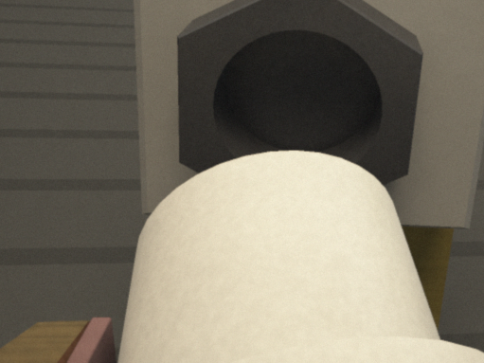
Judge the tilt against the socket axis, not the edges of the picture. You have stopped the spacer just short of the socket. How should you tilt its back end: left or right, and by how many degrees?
Left, 13°

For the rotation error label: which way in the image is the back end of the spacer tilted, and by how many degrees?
Right, 13°

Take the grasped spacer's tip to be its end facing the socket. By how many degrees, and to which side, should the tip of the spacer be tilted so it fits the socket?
13° to the right

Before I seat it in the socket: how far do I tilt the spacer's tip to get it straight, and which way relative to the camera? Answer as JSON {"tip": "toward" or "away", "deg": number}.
{"tip": "away", "deg": 10}

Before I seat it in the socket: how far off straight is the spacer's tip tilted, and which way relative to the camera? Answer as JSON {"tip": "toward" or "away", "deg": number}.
{"tip": "toward", "deg": 10}

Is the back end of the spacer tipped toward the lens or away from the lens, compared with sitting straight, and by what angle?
Away from the lens, 10°
